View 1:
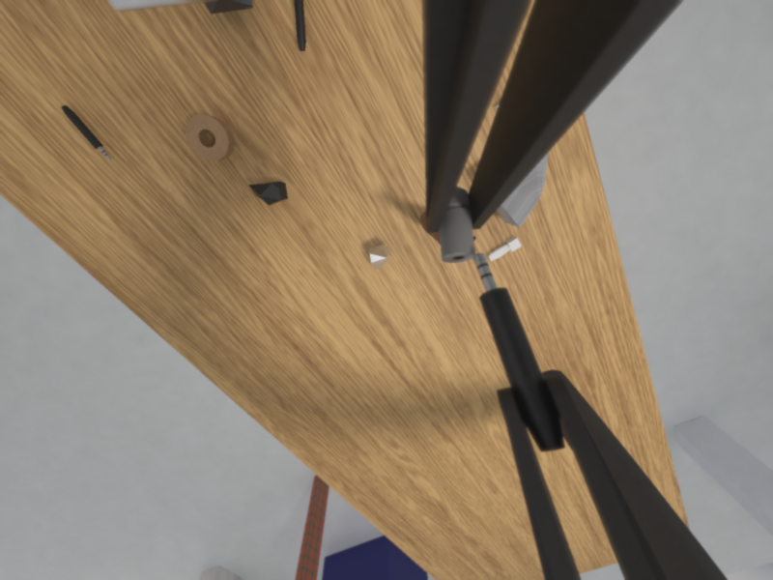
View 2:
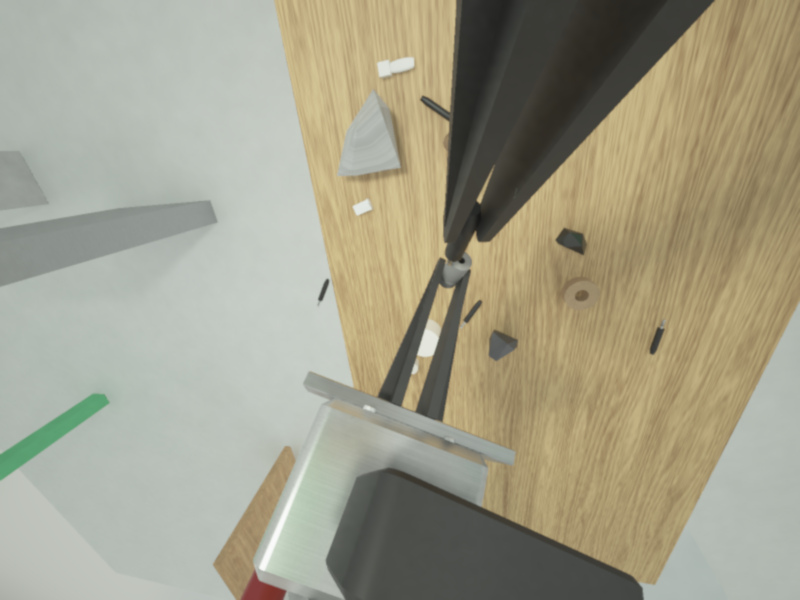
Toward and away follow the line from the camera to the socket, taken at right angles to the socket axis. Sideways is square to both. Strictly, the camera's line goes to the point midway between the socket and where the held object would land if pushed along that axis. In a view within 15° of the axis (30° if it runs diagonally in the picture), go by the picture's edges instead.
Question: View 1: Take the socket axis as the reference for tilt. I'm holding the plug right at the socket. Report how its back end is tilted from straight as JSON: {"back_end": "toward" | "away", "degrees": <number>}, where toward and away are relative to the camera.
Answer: {"back_end": "toward", "degrees": 12}
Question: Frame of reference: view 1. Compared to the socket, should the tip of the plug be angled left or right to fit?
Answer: Right.
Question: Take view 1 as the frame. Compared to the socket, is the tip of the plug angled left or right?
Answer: Left.
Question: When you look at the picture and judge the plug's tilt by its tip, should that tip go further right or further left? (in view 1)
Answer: The tip should go further right.
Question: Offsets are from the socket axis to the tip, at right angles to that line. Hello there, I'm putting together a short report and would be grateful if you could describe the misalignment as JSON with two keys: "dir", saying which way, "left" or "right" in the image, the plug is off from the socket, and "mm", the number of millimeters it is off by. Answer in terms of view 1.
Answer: {"dir": "right", "mm": 6.2}
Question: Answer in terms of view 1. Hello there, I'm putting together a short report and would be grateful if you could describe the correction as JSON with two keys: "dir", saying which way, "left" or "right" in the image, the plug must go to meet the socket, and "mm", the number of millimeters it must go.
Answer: {"dir": "left", "mm": 6.2}
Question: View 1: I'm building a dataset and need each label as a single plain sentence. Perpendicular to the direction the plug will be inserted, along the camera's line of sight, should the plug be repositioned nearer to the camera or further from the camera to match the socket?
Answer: It should be repositioned further from the camera.
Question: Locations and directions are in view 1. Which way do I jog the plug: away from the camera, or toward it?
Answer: away
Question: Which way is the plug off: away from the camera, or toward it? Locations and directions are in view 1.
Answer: toward
